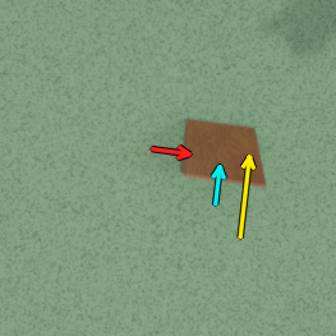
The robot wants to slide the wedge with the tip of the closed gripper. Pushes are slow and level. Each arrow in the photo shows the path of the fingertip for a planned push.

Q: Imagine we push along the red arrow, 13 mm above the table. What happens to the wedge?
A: It slides along with almost no turn.

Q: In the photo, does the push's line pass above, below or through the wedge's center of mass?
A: Through it

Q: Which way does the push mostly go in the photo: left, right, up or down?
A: right

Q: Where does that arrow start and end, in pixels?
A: From [152, 149] to [189, 154]
